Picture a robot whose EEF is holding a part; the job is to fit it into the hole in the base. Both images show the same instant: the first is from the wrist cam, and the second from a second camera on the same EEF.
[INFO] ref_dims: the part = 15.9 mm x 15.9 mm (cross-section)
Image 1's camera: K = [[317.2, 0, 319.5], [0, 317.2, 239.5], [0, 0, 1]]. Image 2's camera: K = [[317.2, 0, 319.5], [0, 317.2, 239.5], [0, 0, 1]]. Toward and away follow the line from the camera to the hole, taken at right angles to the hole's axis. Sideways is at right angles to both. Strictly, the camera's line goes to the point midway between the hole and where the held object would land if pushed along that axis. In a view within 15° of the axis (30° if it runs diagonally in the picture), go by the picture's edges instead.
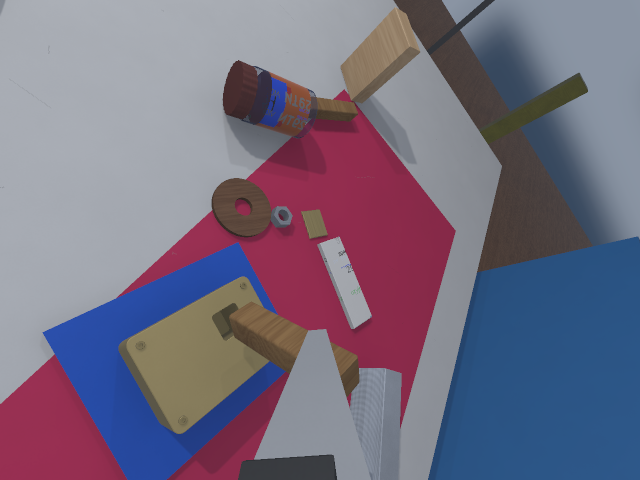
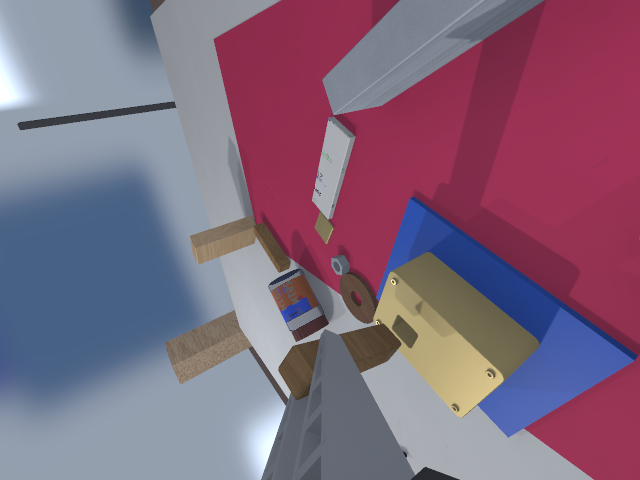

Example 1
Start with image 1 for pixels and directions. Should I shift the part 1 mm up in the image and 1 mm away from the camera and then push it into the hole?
Not yet. That move goes the wrong way. Tilt the part's tail end 29° up in the image and 10° towards the camera, pivoting on its leading end. Shift the part 1 mm up in the image and 1 mm towards the camera. Then guide it straight in.
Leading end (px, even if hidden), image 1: (242, 319)
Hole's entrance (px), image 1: (230, 321)
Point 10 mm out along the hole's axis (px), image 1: (237, 319)
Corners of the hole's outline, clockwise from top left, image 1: (211, 316), (234, 301), (248, 325), (225, 341)
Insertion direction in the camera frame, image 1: [-0.60, 0.29, 0.74]
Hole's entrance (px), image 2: (404, 331)
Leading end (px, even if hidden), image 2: (385, 342)
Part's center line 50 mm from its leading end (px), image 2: (329, 360)
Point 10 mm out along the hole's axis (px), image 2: (392, 339)
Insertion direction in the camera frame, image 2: [0.82, -0.34, 0.46]
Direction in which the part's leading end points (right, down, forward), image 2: [0.66, 0.07, 0.75]
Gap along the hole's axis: 15 mm
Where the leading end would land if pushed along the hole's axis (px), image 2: (403, 329)
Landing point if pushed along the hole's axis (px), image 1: (232, 321)
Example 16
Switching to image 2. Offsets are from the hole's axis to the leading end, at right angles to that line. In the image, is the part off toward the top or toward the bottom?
Top
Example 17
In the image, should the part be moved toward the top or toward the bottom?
Bottom
